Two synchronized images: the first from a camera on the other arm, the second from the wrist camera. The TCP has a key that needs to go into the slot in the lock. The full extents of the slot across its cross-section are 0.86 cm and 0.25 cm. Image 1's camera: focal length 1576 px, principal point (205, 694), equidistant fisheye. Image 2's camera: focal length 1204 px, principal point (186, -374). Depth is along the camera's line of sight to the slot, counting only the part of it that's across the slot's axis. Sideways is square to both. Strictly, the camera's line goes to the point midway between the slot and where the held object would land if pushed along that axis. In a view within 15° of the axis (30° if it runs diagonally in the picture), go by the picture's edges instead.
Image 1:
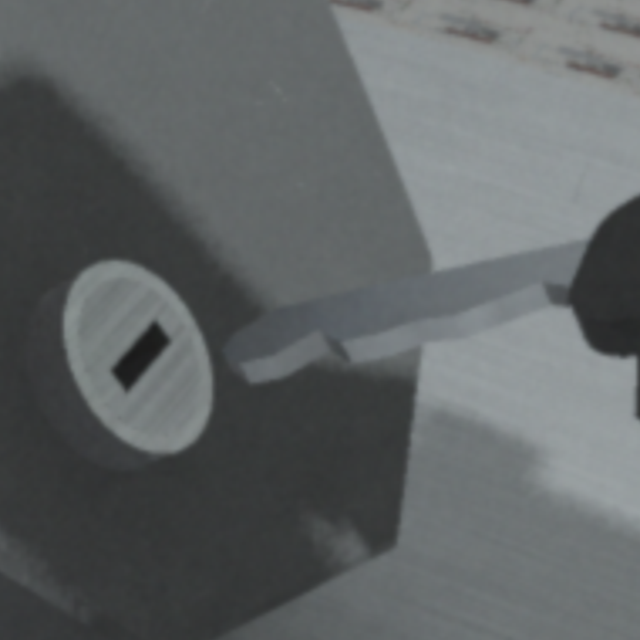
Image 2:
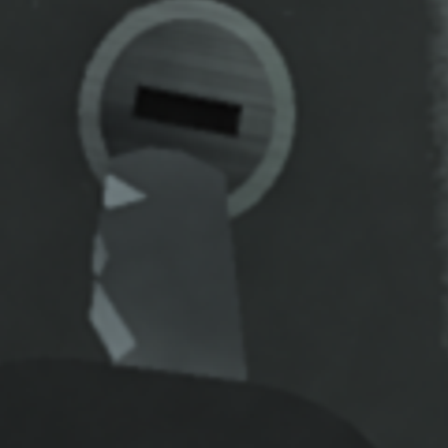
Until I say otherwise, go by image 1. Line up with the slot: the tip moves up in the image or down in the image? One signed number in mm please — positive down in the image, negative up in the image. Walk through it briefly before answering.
Tip at (233, 352), slot at (141, 355)
Gap along the axis ≈ 9.5 mm
Pushed straight in, it lands at (151, 390)
Its miss has a component of 35.4 px down in the image
Scale that way ≈ 11.93 px/mm
Offset = 35.4 / 11.93 = 3.0 mm
=> -3.0

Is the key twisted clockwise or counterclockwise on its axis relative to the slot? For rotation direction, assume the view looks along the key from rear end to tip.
counterclockwise

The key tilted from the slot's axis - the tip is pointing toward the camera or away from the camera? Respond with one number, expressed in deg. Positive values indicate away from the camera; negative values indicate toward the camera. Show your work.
If it were straight, the key would be seen about 53° from end-on
It's seen about 56° from end-on
Its rear end leans 56 - 53 = 3° away from the camera, so its tip points toward the camera
=> -3

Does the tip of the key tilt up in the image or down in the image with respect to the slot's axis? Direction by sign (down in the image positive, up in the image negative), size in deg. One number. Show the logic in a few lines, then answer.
Tip at (233, 352)
30 mm back along its center line: (578, 279)
If it were straight, that would be at (548, 216)
The difference has a component of 70.1 px down in the image
At about 14.41 px/mm, that's 70.1 / 14.41 = 4.9 mm
Its rear end leans asin(4.9 / 30) = 9° that way, so its tip points up in the image
=> -9
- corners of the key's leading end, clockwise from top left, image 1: (233, 334), (244, 354), (233, 371), (221, 351)
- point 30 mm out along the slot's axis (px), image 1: (427, 222)
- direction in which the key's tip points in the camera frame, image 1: [-0.79, 0.06, 0.60]
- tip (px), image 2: (165, 164)
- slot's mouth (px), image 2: (187, 110)
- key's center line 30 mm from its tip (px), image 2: (158, 394)
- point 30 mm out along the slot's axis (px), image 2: (211, 185)
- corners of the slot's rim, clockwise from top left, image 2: (137, 83), (243, 104), (237, 138), (131, 116)
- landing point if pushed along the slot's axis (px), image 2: (161, 142)

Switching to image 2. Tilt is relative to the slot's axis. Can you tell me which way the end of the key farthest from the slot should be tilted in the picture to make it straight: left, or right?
Right
